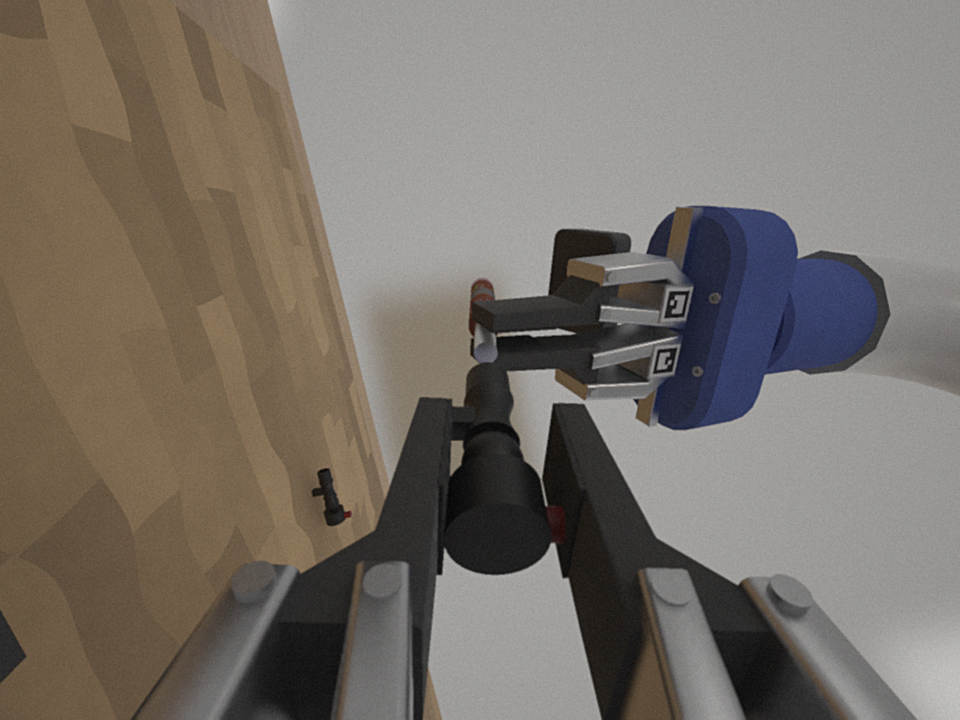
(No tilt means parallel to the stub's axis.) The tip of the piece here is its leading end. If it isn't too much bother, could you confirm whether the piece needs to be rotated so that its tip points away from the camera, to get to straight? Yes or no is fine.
Yes
